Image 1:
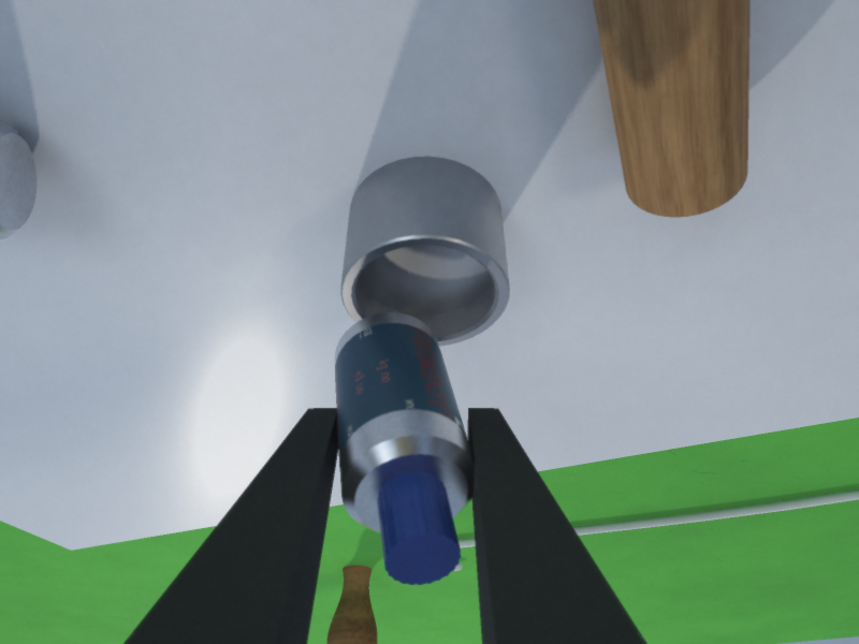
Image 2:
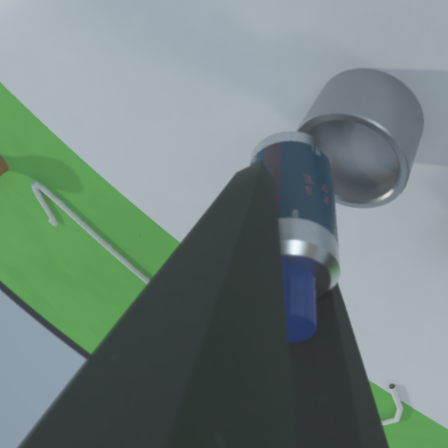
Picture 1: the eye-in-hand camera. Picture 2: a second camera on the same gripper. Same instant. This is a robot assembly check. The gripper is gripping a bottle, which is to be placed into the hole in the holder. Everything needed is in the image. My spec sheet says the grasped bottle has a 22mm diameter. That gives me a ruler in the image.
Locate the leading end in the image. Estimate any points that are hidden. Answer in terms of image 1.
[386, 352]
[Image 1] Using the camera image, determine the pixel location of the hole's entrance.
[425, 298]
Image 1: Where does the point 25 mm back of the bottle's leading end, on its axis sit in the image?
[400, 430]
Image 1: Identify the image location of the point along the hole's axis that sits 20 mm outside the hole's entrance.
[424, 381]
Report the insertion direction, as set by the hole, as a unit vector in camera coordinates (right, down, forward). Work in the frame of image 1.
[0.00, -0.78, 0.63]
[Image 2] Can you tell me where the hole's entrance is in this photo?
[348, 164]
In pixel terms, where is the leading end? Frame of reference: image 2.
[290, 159]
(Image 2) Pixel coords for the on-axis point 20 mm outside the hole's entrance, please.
[323, 215]
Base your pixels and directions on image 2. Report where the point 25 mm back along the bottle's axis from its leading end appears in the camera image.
[289, 227]
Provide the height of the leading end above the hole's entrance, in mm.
4.3
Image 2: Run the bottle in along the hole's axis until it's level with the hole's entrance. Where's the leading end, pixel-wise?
[296, 150]
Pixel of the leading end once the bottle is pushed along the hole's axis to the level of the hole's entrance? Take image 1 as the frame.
[387, 336]
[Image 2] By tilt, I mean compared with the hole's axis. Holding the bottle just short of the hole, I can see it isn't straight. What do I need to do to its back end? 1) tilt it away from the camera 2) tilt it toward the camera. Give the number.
1
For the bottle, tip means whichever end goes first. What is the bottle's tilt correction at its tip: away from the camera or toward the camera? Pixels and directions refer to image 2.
The tip needs 10° toward the camera.
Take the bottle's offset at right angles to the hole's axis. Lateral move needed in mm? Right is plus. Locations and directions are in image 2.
14.3 mm
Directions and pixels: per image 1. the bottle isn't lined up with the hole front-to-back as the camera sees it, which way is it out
back, away from the camera
